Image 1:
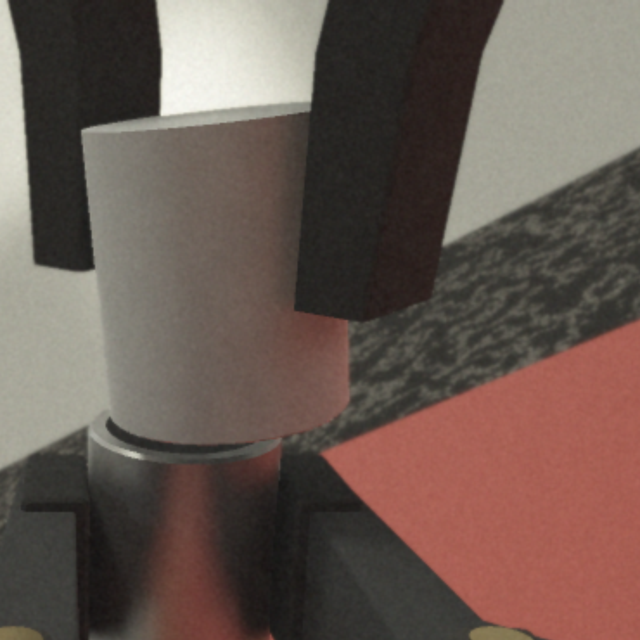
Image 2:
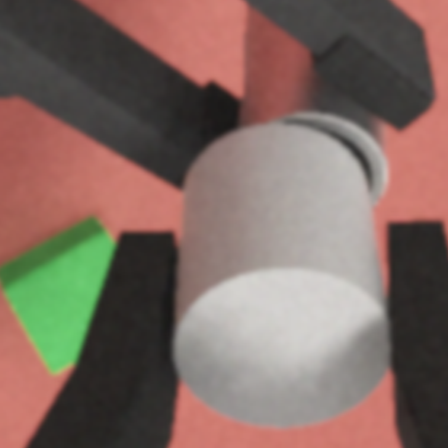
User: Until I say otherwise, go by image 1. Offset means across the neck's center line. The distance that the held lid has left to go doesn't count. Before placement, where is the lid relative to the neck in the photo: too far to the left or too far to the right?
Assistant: It's too far to the right.

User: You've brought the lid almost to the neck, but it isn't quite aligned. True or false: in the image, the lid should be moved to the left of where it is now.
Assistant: True

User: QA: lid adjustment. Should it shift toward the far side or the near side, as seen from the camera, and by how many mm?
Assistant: Far side, 1.7 mm

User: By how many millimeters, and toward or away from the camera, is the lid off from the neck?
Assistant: 1.7 mm toward the camera.

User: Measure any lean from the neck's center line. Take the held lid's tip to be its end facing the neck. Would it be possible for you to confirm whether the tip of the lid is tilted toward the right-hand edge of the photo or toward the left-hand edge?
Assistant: It is tilted toward the right-hand edge.

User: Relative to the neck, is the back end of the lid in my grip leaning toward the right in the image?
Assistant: No
